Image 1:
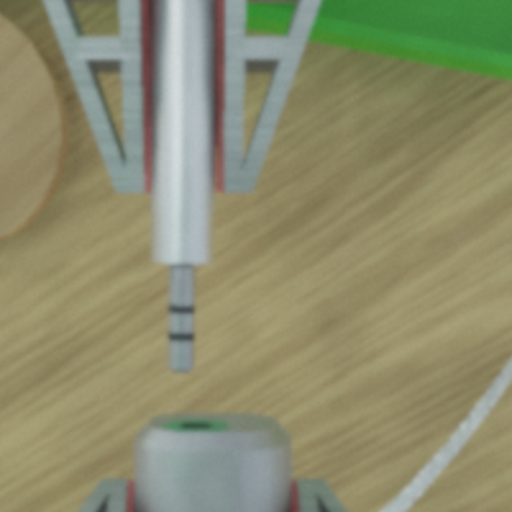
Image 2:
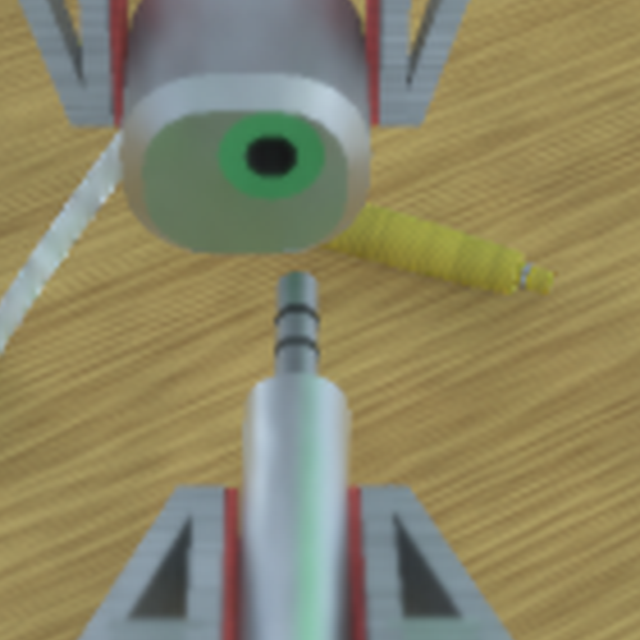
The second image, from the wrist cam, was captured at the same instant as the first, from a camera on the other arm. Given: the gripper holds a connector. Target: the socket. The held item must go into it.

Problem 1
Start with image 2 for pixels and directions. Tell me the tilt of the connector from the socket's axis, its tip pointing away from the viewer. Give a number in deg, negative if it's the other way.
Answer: 0
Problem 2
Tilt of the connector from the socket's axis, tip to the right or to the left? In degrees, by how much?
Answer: right, 1 deg
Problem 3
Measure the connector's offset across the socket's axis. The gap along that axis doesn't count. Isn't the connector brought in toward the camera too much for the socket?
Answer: No
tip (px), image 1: (181, 371)
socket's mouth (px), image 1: (196, 426)
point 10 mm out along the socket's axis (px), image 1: (195, 346)
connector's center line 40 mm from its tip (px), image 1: (184, 40)
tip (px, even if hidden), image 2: (297, 283)
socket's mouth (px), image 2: (271, 156)
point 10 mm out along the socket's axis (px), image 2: (271, 241)
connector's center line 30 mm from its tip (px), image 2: (294, 574)
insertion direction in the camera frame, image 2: [0.00, -0.82, 0.57]
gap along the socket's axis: 5.8 mm
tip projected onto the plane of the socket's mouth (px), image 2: (296, 235)
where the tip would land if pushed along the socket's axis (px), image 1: (181, 414)
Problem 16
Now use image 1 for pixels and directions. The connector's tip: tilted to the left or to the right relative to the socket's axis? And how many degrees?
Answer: left, 1 deg
